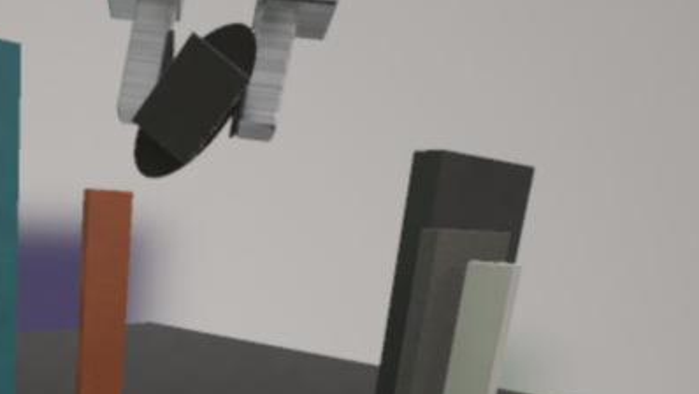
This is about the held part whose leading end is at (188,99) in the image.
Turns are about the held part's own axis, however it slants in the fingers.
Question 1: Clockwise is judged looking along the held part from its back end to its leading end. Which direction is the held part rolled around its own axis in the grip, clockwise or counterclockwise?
counterclockwise
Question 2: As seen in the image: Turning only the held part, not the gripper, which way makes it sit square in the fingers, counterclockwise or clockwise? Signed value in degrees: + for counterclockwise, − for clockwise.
29.1
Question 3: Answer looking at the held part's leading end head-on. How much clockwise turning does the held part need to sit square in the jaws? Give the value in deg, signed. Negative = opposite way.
-29.1
